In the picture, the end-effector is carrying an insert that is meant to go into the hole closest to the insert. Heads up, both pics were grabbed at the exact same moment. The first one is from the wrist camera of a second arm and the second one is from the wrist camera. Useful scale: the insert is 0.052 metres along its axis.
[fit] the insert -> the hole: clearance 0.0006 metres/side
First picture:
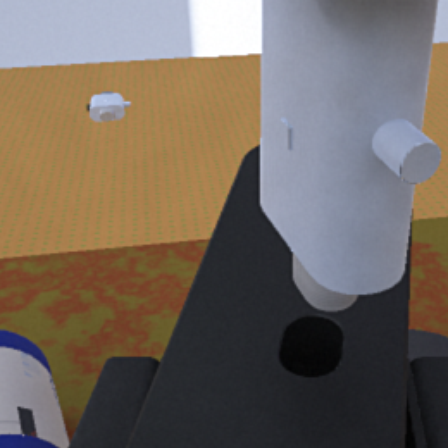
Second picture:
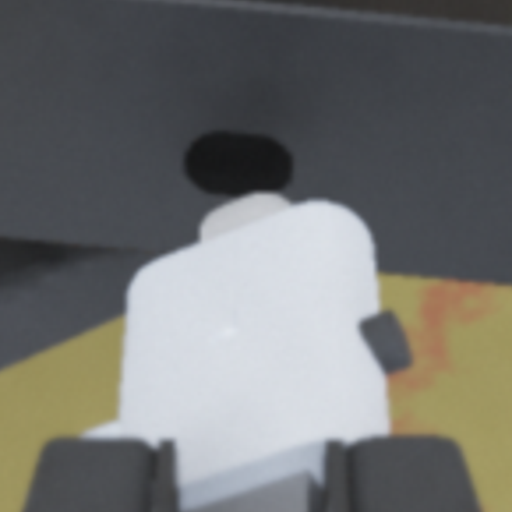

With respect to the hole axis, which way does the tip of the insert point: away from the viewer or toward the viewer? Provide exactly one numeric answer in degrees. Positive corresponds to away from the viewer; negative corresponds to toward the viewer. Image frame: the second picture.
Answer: -1

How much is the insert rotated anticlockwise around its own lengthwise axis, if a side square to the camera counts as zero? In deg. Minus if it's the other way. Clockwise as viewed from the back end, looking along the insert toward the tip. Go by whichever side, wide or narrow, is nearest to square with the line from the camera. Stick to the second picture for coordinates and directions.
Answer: 26

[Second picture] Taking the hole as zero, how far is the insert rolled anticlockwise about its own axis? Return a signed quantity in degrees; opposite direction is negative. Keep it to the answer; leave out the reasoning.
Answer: 32

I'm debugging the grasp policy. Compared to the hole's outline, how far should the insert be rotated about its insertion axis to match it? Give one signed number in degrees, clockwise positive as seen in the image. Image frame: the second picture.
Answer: 32°

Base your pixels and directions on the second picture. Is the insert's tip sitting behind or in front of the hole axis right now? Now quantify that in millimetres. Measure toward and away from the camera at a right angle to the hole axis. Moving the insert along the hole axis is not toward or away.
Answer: Behind, 1.2 mm

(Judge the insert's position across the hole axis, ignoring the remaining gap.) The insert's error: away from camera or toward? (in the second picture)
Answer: Away from the camera.

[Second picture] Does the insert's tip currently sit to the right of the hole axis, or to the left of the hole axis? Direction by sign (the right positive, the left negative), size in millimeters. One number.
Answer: 1.2

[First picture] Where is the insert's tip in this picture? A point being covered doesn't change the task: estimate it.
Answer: [324, 286]

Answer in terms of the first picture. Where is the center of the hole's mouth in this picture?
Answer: [311, 343]

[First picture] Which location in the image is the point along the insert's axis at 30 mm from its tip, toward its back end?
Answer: [340, 10]

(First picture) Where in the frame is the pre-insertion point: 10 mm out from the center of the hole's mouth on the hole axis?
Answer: [313, 277]

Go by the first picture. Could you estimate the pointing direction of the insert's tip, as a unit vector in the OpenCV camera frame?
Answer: [0.00, 0.79, 0.61]

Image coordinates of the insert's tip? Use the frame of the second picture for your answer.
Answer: [248, 225]

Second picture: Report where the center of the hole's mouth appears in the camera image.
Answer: [238, 167]

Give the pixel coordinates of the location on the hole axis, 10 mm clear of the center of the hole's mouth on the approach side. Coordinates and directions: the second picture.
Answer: [235, 228]

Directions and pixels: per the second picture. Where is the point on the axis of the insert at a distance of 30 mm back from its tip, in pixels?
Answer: [249, 466]

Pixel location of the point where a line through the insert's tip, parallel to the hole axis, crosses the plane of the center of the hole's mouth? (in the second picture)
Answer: [250, 178]

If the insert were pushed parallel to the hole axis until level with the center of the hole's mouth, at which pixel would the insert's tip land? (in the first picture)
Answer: [322, 337]
